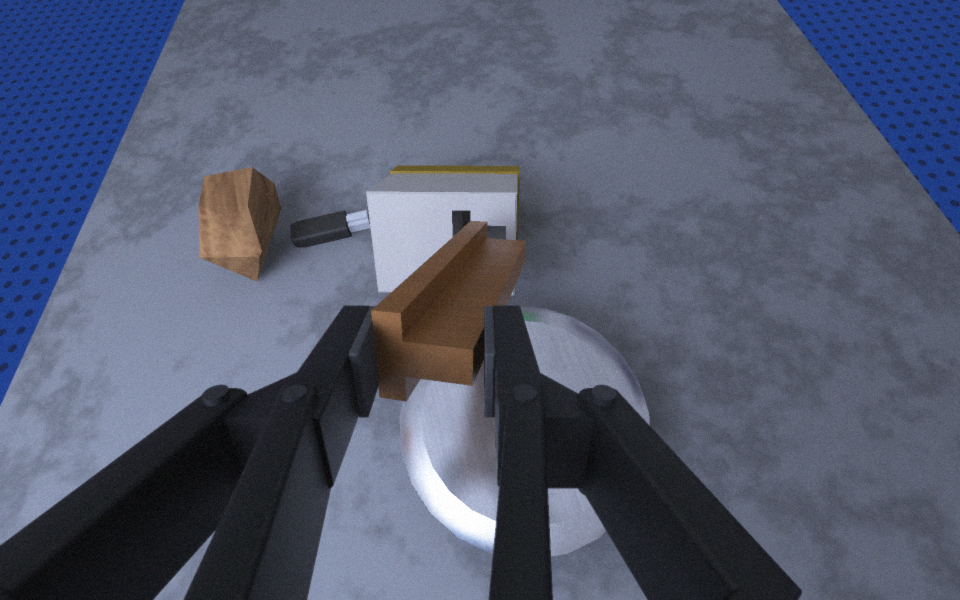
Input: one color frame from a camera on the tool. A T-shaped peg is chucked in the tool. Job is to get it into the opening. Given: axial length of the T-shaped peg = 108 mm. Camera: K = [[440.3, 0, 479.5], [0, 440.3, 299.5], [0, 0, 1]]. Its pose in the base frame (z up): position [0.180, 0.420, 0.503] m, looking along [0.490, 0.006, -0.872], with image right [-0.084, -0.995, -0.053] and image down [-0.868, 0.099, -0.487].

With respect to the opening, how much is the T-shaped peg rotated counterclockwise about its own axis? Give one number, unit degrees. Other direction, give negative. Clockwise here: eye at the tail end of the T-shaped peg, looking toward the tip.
-1
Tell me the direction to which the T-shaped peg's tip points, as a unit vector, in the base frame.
[0.75, -0.25, -0.61]
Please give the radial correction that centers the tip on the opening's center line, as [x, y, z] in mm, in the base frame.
[0.9, 10.8, -0.9]
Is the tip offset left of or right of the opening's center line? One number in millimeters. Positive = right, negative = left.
10
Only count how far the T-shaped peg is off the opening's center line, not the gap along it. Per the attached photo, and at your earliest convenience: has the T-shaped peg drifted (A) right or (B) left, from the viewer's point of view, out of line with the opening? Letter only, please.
A
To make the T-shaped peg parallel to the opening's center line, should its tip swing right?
No
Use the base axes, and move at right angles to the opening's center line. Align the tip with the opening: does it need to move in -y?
No
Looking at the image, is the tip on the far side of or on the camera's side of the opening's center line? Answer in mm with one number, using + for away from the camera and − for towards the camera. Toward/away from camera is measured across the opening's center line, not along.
-3
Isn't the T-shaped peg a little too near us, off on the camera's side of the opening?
Yes
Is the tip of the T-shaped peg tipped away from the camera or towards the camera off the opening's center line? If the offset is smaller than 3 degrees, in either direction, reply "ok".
ok
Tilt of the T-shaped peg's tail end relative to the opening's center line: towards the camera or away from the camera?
Towards
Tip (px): (497, 249)
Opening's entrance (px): (479, 236)
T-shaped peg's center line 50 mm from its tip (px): (474, 285)
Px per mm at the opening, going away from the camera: 1.8
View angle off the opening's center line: 18 degrees
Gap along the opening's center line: 23 mm
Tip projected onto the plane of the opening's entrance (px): (499, 235)
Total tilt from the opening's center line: 9 degrees
